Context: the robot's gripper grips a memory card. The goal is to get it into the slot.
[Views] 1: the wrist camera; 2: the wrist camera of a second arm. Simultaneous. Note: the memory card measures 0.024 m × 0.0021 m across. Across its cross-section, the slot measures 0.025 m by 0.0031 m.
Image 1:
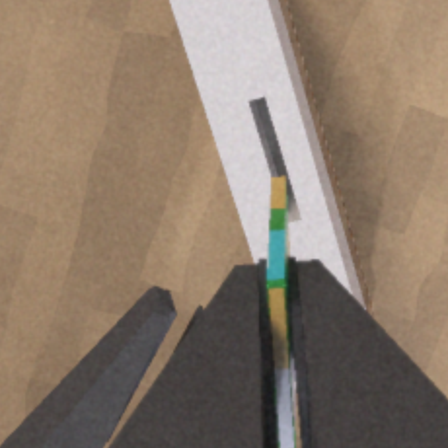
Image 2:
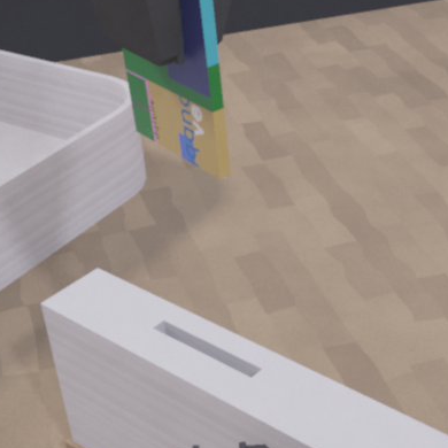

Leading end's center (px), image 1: (283, 251)
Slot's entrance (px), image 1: (275, 161)
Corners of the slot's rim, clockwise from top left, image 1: (248, 101), (265, 96), (301, 219), (285, 223)
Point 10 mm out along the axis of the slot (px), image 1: (276, 184)
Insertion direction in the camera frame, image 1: [-0.04, -0.40, 0.91]
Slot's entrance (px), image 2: (205, 347)
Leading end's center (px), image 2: (181, 152)
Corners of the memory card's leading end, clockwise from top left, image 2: (136, 132), (146, 128), (231, 175), (220, 180)
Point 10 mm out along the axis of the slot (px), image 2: (201, 304)
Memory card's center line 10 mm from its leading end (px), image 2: (173, 94)
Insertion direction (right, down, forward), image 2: [0.05, 0.76, 0.65]
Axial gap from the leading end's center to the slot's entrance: 39 mm
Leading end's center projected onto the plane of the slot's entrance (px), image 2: (200, 341)
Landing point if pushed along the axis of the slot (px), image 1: (277, 150)

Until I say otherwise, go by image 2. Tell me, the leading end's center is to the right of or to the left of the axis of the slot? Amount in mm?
Left, 1 mm

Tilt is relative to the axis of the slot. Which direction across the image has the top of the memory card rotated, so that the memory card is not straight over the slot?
Left

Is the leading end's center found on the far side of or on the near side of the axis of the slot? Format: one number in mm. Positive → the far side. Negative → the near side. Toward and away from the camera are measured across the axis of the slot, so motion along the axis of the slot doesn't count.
2

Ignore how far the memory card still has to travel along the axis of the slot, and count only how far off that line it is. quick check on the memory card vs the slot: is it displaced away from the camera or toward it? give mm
away from the camera, 2 mm

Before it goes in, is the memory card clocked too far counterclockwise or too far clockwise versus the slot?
clockwise
